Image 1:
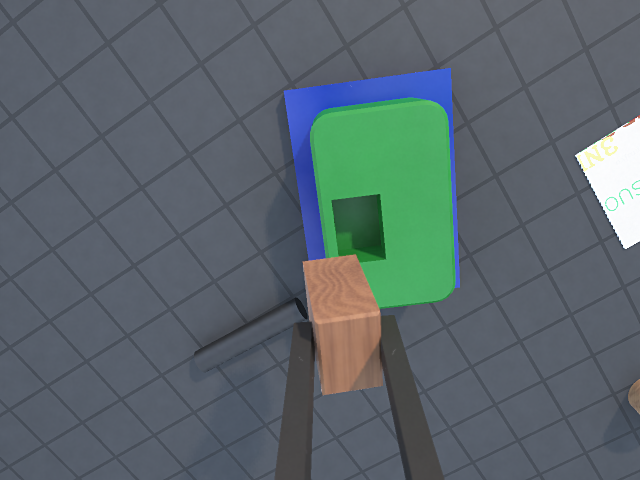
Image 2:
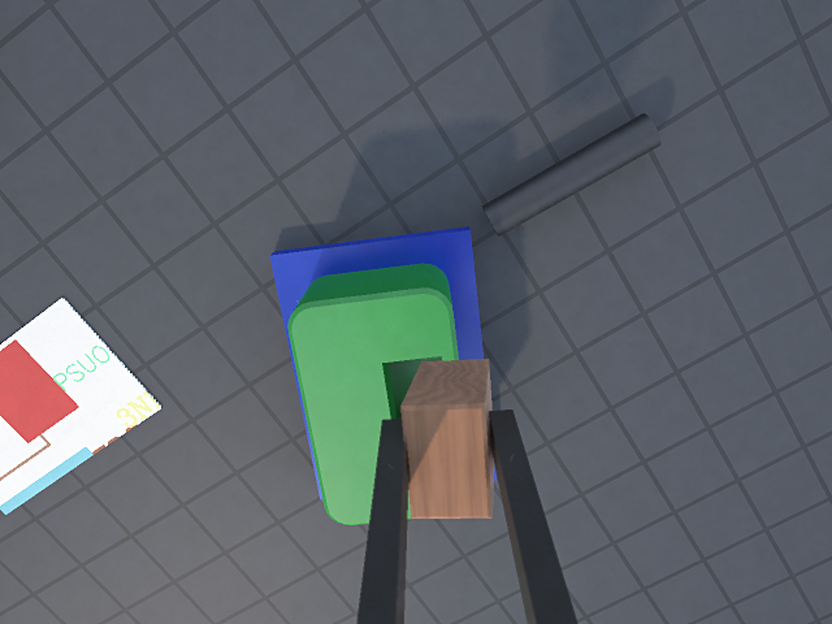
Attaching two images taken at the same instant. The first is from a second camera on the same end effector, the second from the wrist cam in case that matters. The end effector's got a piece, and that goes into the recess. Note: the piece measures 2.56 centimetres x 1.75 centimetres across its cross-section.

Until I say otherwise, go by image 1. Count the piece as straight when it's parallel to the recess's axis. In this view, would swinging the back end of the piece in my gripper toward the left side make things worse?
No
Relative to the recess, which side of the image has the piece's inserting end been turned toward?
Left
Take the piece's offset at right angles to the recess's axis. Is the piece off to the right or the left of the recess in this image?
The left
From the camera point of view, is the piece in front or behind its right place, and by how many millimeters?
Behind, 10.5 mm
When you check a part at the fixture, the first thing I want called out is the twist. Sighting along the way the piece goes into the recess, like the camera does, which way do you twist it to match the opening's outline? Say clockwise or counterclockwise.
counterclockwise
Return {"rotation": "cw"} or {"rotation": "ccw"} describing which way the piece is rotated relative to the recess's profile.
{"rotation": "cw"}
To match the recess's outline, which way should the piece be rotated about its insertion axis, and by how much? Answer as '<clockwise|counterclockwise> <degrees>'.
counterclockwise 2
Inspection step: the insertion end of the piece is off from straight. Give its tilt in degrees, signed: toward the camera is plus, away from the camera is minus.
7°
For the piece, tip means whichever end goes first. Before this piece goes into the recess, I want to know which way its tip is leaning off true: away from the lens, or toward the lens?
Toward the lens
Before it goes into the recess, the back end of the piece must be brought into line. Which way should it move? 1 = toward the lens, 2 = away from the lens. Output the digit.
1
